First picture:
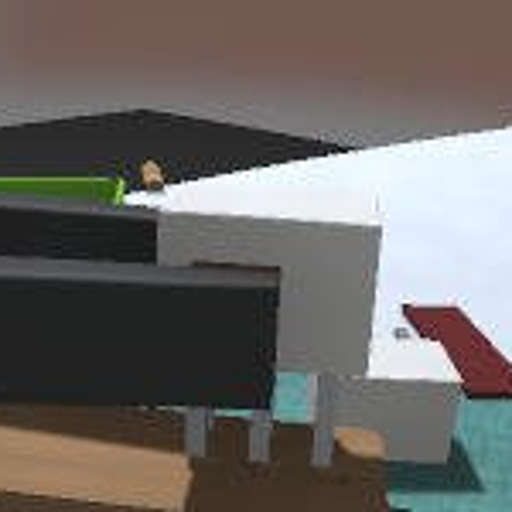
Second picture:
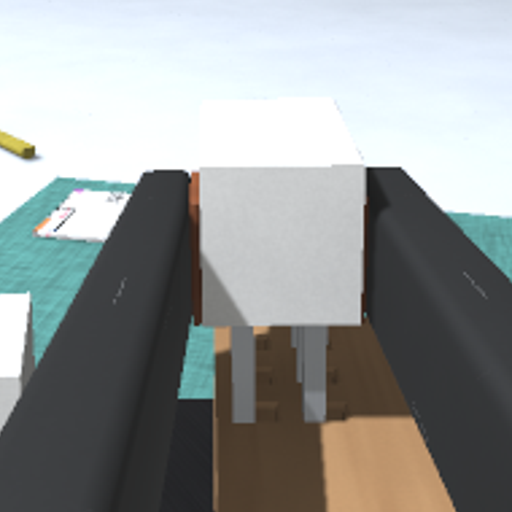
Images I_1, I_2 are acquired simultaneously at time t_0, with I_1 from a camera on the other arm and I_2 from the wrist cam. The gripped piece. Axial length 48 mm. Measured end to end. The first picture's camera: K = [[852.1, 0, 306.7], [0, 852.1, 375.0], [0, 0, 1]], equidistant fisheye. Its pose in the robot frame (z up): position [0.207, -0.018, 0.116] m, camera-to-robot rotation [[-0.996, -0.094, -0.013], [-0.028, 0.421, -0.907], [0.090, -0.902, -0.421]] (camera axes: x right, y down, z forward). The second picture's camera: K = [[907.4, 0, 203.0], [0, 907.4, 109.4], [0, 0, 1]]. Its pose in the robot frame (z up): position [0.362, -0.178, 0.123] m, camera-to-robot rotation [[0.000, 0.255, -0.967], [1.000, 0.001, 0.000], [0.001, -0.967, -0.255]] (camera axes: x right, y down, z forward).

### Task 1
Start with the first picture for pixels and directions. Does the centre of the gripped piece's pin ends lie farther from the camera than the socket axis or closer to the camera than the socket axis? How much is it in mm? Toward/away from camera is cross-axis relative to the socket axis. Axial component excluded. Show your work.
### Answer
The first picture: leading end at (261, 441), socket at (269, 454)
The second picture: leading end at (273, 376), socket at (290, 374)
Let g be the gap along the axis, d the offset away from the first picture's camera, and s the offset to the right in the first picture
s ≈ -1.7 mm
In the first picture it looks 2.3 mm out along the axis: 0.86 g + 0.51 d = 2.3
In the second picture it looks -3.1 mm across the axis (right is positive): -0.99 d - 0.14 s = -3.1
Solving: g = 0.7 mm, d = 3.4 mm
=> farther, 3.4 mm

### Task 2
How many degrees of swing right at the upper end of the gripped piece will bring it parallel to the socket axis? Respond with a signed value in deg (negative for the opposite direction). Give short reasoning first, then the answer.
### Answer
Leading end at (261, 441)
30 mm back along its center line: (269, 297)
If it were straight, that would be at (272, 299)
The difference has a component of 3.5 px left
At about 5.45 px/mm, that's 3.5 / 5.45 = 0.6 mm
Its upper end leans asin(0.6 / 30) = 1° that way, so its leading end points right
=> 1
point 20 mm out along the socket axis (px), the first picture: (277, 360)
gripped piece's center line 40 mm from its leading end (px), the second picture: (274, 172)
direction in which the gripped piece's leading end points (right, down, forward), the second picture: [0.02, 0.96, 0.28]
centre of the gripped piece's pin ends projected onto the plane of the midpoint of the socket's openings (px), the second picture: (273, 380)
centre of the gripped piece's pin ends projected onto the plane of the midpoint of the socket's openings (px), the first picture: (261, 444)
